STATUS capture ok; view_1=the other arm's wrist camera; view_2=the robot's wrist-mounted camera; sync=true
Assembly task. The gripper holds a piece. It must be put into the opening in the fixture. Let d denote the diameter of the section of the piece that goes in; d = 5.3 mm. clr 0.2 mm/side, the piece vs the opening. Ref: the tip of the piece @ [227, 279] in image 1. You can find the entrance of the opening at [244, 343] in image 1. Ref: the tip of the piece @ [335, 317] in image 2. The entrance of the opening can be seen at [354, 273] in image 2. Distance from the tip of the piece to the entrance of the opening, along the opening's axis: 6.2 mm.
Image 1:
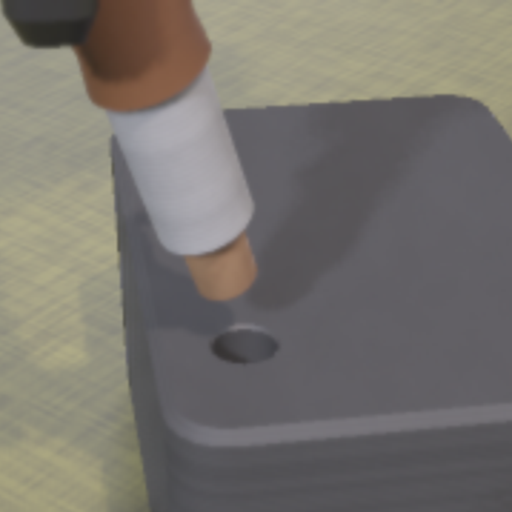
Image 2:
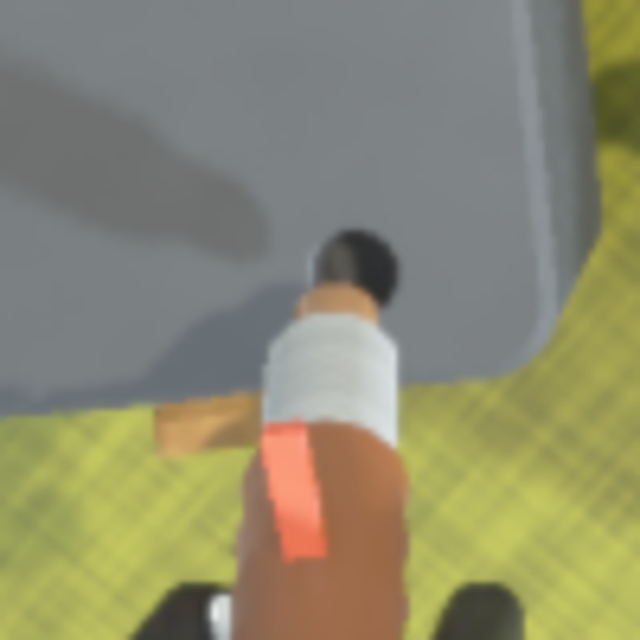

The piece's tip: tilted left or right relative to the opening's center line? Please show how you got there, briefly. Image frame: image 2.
Tip at [335, 317]
30 mm back along its center line: [319, 603]
If it were straight, that would be at [216, 451]
The difference has a component of 90.0 px right
At about 18.97 px/mm, that's 90.0 / 18.97 = 4.7 mm
Its tail end leans asin(4.7 / 30) = 9° that way, so its tip points left
Final answer: left
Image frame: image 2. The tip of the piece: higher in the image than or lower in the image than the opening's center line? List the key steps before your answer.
Tip at [335, 317], opening at [354, 273]
Gap along the axis ≈ 6.2 mm
Pushed straight in, it lands at [355, 295]
Its miss has a component of 22.0 px down in the image
Scale that way ≈ 14.68 px/mm
Offset = 22.0 / 14.68 = 1.5 mm
Final answer: lower
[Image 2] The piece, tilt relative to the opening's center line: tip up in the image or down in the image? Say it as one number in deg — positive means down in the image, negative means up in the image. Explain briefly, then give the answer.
Tip at [335, 317]
30 mm back along its center line: [319, 603]
If it were straight, that would be at [216, 451]
The difference has a component of 163.0 px down in the image
At about 18.31 px/mm, that's 163.0 / 18.31 = 8.9 mm
Its tail end leans asin(8.9 / 30) = 17° that way, so its tip points up in the image
Final answer: -17
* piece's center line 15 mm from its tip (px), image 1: [168, 122]
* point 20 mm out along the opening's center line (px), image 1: [246, 110]
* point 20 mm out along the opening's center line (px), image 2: [285, 347]
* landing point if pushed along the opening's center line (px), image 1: [227, 344]
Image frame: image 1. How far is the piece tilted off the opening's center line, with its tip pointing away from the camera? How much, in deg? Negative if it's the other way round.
11
